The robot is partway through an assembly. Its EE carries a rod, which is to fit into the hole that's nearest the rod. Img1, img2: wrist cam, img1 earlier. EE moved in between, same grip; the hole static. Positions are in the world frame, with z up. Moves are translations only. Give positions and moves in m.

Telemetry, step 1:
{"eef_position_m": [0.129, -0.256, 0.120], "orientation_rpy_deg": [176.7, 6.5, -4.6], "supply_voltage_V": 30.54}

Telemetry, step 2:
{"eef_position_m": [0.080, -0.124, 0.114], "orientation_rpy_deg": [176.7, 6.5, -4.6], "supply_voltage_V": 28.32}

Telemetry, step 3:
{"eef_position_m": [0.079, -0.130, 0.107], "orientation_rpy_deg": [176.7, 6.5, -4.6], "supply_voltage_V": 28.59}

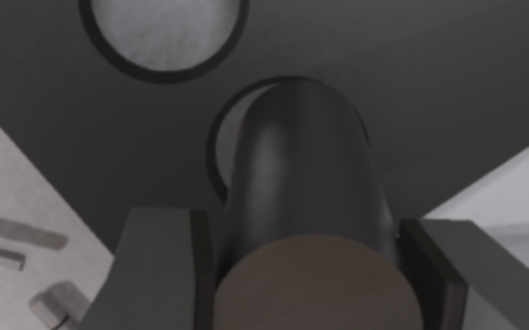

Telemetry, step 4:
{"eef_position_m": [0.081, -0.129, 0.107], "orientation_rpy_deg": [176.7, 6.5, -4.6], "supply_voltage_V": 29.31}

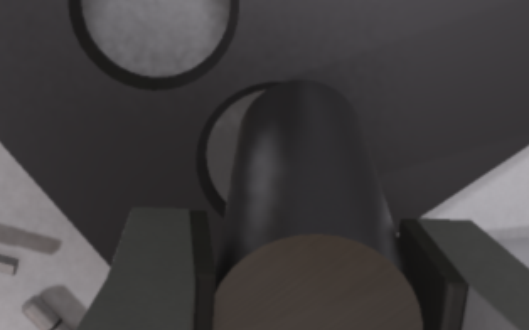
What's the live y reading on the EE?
-0.129 m

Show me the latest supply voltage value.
29.31 V
